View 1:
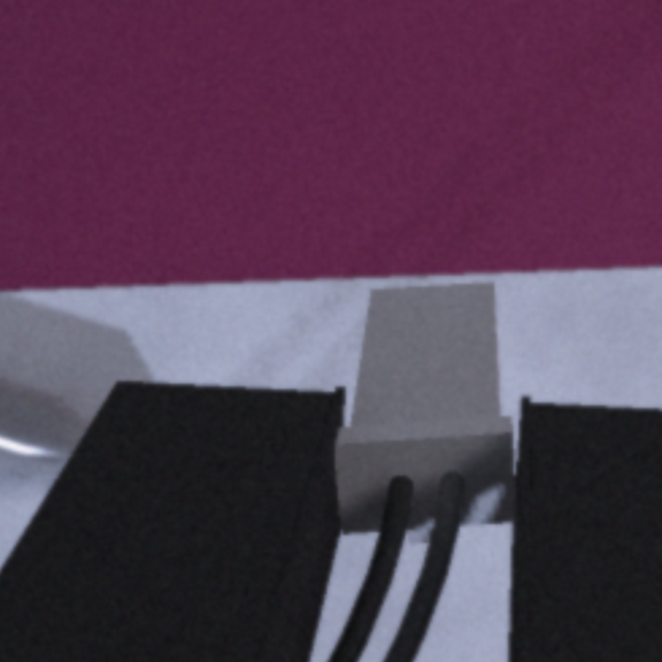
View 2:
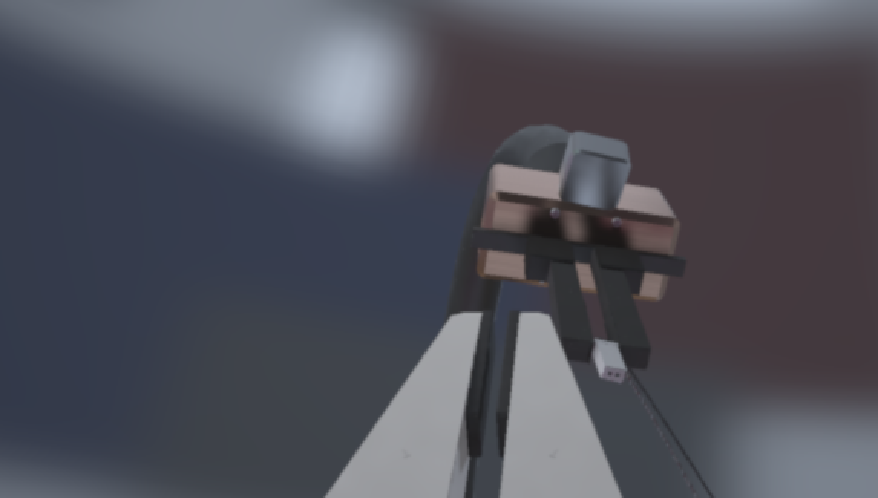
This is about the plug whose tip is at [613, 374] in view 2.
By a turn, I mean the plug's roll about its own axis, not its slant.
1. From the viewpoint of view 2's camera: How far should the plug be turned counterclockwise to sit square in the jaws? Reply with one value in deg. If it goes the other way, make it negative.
6.1
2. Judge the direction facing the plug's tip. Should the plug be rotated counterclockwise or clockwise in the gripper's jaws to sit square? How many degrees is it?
Counterclockwise, 6.1°
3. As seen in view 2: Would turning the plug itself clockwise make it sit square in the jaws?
No
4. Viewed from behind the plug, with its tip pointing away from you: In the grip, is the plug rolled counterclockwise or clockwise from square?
Counterclockwise
